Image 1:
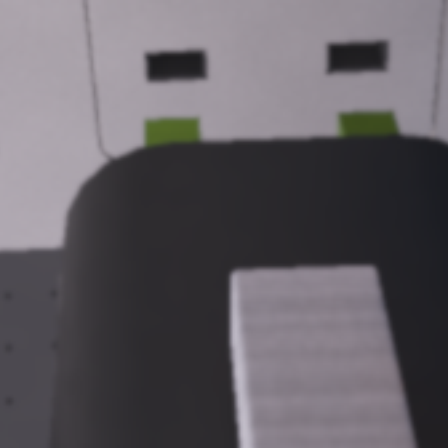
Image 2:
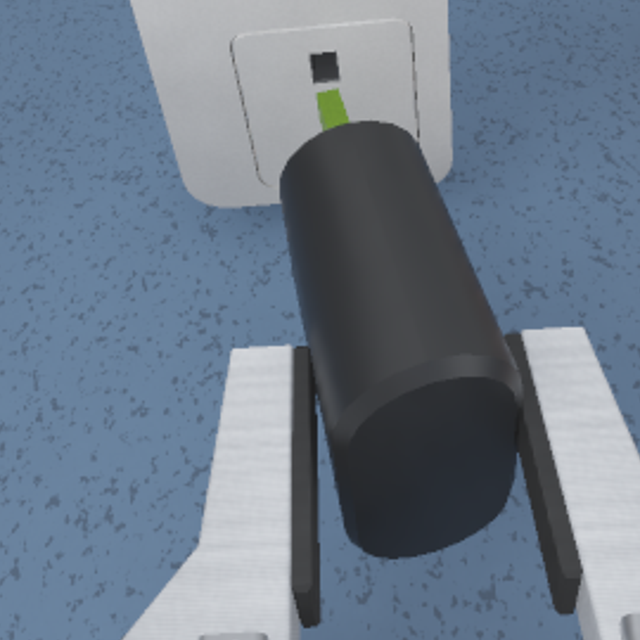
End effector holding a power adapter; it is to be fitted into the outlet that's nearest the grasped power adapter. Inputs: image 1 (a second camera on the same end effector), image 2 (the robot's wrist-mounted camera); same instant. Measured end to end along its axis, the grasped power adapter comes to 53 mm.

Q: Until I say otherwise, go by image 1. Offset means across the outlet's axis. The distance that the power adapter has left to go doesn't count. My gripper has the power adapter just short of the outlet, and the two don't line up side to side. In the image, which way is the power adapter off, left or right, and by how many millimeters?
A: Left, 0.9 mm
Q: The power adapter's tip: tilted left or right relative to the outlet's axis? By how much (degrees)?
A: Left, 1°
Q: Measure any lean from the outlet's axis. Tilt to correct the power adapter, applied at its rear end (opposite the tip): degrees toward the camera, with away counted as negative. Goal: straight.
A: -11°
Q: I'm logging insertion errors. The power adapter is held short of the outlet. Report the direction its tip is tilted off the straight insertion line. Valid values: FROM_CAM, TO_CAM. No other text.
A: FROM_CAM
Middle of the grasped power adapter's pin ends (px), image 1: [268, 126]
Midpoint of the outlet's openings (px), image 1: [266, 61]
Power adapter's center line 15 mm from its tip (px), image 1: [284, 223]
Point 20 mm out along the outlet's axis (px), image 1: [287, 206]
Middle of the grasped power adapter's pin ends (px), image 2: [332, 144]
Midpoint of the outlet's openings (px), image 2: [330, 109]
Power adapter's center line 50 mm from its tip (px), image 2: [425, 448]
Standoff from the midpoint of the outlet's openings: 0.0096 m
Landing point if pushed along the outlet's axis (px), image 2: [330, 106]
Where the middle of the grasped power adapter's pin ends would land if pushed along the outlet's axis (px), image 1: [259, 61]
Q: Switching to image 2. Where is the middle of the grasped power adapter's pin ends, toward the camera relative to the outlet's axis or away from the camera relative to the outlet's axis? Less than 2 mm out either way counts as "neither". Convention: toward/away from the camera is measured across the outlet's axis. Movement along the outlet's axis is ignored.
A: neither
